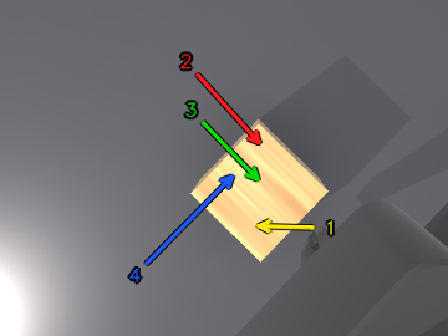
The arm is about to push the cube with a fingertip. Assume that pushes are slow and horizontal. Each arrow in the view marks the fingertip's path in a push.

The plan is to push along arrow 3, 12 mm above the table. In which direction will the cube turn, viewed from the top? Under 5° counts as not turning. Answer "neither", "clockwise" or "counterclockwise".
neither
